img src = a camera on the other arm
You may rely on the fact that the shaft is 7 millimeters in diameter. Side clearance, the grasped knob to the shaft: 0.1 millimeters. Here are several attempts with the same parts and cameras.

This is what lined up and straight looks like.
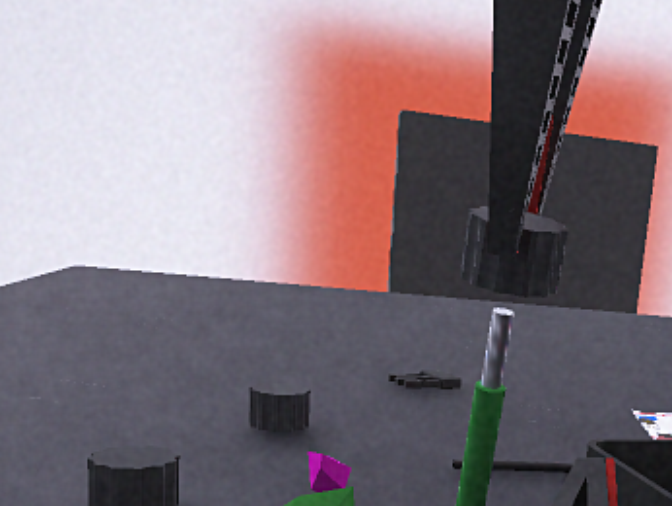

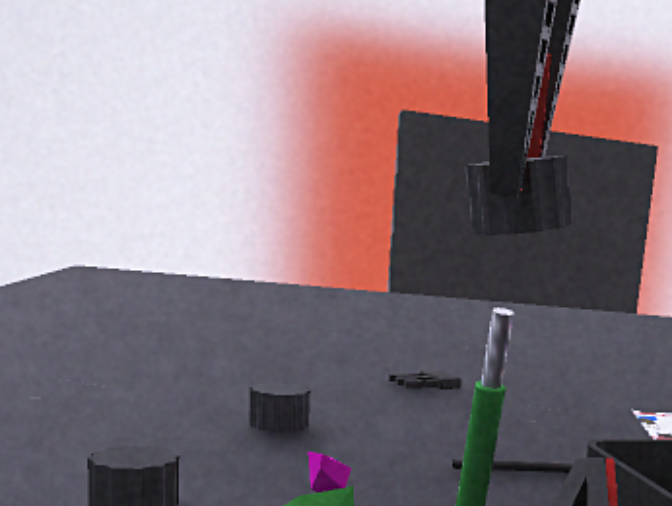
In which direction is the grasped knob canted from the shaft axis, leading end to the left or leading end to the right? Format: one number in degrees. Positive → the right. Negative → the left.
16
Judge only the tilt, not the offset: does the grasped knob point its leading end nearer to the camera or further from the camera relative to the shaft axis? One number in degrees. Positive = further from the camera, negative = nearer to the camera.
-5

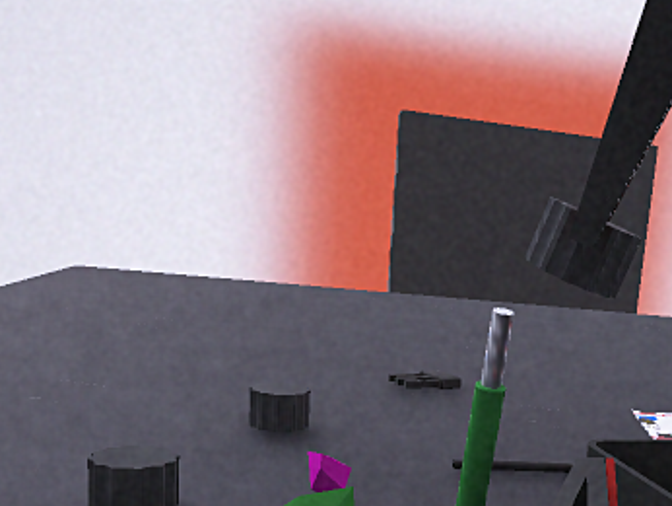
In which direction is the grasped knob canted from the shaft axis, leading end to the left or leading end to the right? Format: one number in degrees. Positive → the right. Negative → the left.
-13
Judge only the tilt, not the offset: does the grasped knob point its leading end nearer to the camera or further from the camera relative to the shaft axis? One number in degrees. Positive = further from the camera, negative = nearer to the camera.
-6

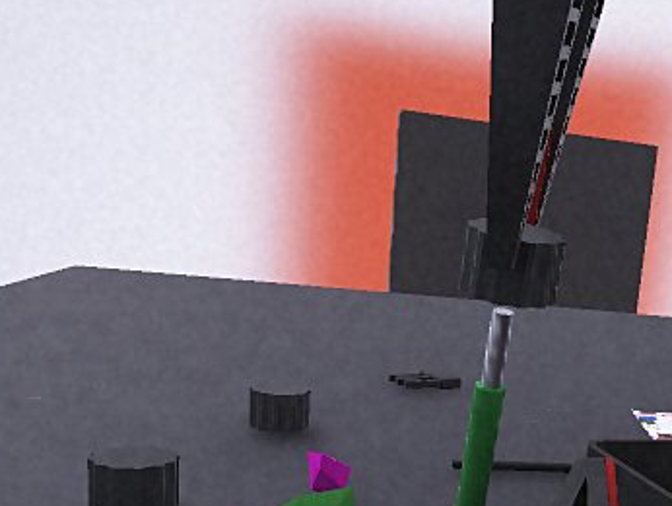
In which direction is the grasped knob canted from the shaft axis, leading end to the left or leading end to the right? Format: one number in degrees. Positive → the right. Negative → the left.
0
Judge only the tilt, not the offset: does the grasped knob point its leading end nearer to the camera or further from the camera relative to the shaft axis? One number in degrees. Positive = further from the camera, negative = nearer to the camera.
0

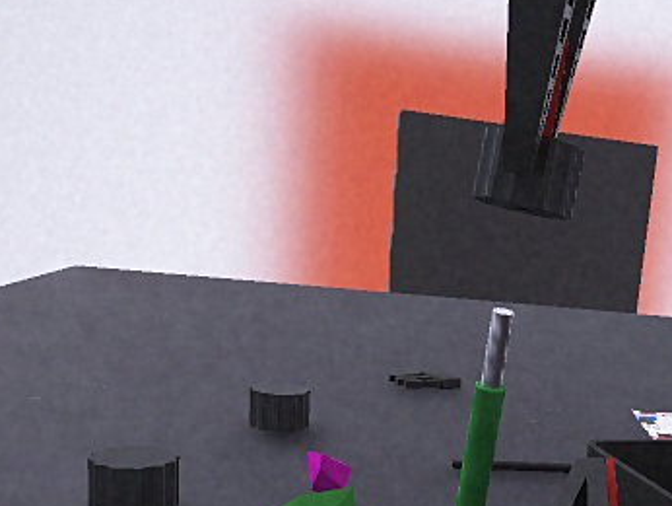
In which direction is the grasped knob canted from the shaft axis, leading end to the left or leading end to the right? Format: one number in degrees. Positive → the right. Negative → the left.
-2
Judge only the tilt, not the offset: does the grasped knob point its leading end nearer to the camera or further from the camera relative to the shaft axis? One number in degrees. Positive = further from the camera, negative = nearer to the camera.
-14

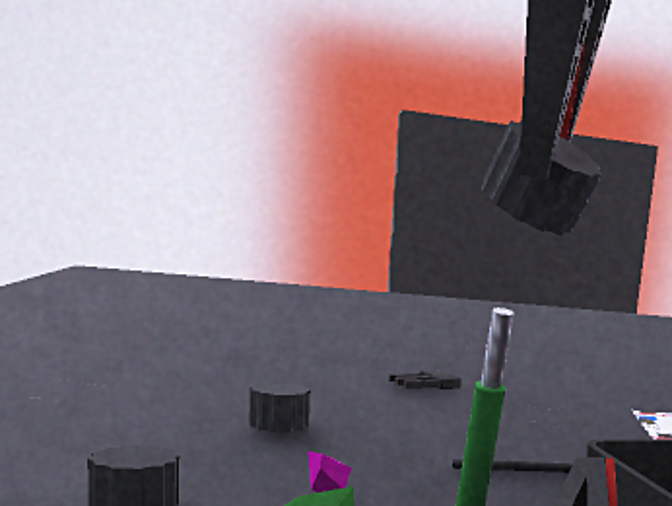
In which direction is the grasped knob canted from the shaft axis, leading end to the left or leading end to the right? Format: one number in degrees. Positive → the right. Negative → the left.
-16
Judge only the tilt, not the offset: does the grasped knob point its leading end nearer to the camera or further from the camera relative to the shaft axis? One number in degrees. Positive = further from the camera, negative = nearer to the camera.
9
